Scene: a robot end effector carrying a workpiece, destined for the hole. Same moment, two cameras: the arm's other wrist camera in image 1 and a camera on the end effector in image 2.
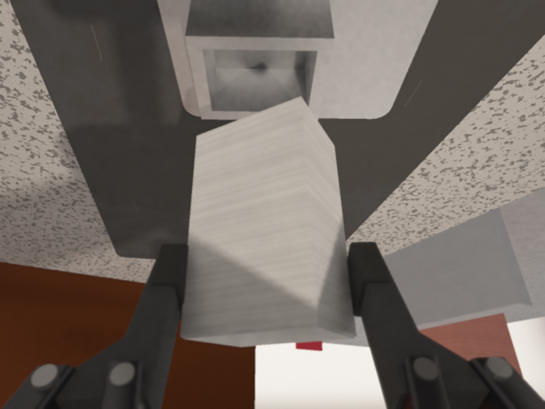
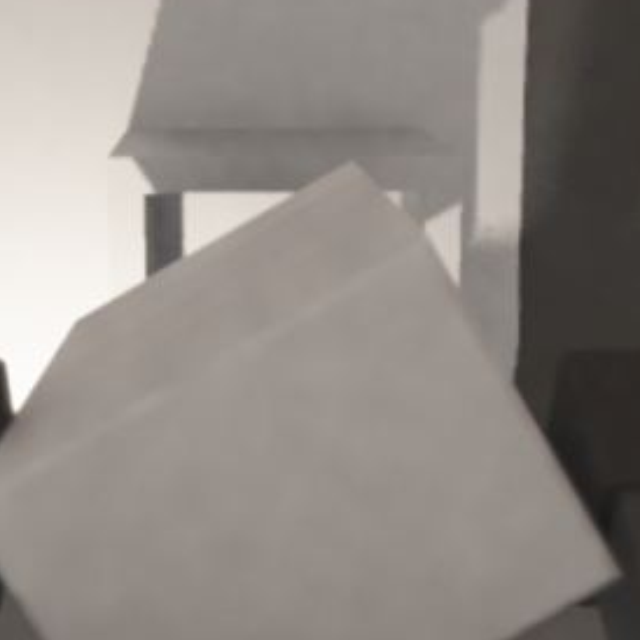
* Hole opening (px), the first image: [260, 83]
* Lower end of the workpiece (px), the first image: [267, 139]
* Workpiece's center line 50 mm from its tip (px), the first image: [270, 282]
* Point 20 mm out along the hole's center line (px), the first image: [259, 124]
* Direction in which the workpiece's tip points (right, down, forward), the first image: [-0.02, -0.90, 0.44]
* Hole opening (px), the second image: [285, 297]
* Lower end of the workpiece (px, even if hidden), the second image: [272, 341]
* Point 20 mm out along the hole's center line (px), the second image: [292, 334]
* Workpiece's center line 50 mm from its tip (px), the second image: [285, 474]
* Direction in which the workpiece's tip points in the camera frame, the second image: [-0.03, -0.12, 0.99]
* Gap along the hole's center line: 25.9 mm
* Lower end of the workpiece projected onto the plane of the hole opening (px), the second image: [265, 291]
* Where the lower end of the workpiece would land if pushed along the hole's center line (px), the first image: [267, 85]
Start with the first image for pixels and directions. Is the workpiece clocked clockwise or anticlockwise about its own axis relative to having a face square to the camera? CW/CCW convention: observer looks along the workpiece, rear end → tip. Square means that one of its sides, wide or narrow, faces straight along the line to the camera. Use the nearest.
Anticlockwise
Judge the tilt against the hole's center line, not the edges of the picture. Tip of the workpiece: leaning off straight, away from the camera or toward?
Toward
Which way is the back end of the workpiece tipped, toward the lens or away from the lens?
Away from the lens
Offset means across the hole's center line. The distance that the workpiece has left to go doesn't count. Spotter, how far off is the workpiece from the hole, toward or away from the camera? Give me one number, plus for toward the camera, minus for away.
-0.8 mm
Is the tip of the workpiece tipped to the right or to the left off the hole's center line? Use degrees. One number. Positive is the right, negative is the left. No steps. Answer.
-1
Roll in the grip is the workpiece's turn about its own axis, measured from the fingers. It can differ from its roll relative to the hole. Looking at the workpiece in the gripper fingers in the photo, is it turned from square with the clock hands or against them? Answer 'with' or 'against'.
against
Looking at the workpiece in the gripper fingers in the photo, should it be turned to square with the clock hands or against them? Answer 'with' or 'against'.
with
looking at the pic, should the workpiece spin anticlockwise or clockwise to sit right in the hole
clockwise
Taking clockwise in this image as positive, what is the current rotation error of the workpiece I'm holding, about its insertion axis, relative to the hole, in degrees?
-30°
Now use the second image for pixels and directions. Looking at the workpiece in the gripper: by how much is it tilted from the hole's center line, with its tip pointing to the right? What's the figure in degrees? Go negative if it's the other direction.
+1
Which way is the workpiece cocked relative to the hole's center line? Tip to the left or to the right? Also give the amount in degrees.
Right, 1 deg
